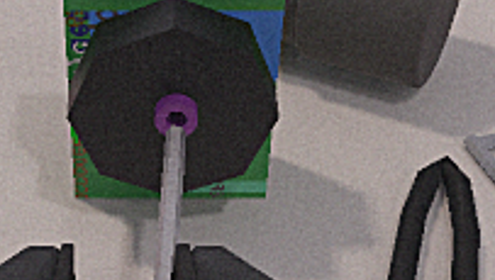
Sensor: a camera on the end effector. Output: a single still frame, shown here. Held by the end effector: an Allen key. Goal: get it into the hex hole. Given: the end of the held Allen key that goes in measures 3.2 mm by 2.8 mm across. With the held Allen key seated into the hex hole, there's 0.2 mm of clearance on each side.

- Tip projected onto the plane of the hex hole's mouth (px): [176, 123]
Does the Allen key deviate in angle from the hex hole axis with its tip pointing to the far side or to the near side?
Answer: Near side
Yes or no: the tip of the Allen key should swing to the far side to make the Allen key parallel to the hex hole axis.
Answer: Yes
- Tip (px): [176, 131]
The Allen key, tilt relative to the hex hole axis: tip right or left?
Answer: Right
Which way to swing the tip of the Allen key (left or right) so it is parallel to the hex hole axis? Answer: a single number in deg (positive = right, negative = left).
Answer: -4
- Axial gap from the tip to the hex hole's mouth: 2.1 mm
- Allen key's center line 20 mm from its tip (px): [169, 223]
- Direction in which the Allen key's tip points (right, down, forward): [0.08, -0.74, 0.67]
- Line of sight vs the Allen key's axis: 42 degrees
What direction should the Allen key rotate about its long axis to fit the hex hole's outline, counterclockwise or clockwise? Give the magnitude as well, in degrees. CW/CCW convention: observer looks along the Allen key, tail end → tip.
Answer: Can't tell exactly from this view: probably between 26 degrees clockwise and 10 degrees counterclockwise. I'd look again from closer, or from another side.
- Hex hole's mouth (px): [176, 120]
